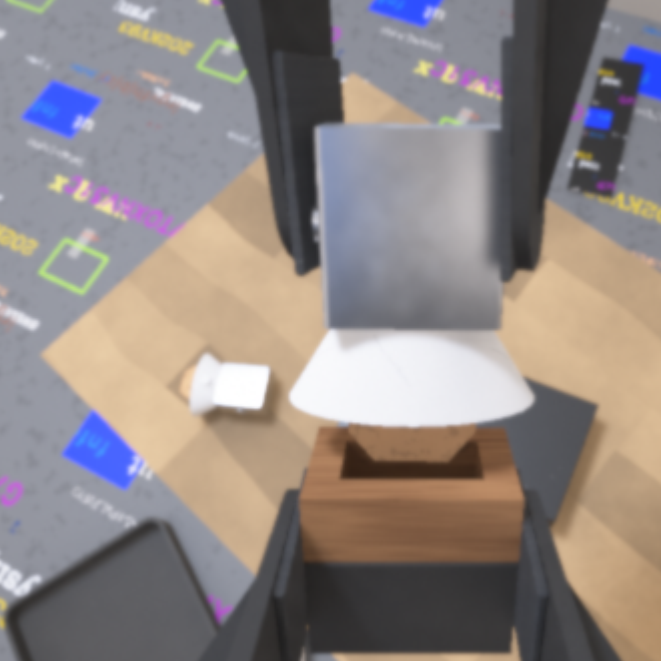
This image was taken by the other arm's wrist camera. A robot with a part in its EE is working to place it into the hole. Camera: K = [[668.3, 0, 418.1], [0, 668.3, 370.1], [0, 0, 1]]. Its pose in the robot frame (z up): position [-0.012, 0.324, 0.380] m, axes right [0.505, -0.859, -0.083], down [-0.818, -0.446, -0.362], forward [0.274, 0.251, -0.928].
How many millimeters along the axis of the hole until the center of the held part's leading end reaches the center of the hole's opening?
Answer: 0 mm
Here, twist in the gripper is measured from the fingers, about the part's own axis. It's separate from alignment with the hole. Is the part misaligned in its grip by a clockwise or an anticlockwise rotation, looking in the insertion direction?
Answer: Anticlockwise
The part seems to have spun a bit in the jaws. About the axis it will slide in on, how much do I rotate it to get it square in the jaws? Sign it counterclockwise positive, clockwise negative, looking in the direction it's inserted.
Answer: -16°
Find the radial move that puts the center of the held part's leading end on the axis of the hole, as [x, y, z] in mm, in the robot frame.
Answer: [-1.2, -0.9, 1.5]
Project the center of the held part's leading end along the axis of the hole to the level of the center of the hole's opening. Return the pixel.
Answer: (411,453)
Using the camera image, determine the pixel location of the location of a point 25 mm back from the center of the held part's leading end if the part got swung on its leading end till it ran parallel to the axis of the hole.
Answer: (412,313)
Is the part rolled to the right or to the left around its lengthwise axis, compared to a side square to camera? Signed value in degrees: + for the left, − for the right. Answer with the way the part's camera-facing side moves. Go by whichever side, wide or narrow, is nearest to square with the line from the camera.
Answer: 0
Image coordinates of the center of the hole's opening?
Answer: (411,459)
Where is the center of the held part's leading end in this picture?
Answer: (411,452)
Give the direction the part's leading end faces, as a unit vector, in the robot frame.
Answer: [-0.66, -0.31, -0.69]
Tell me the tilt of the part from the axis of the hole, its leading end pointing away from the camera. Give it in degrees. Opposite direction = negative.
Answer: 0
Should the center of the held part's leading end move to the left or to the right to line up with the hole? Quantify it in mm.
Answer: 0 mm
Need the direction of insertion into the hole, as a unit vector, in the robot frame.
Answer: [-0.65, -0.31, -0.69]
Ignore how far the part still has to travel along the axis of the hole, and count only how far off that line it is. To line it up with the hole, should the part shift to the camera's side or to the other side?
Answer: the camera's side
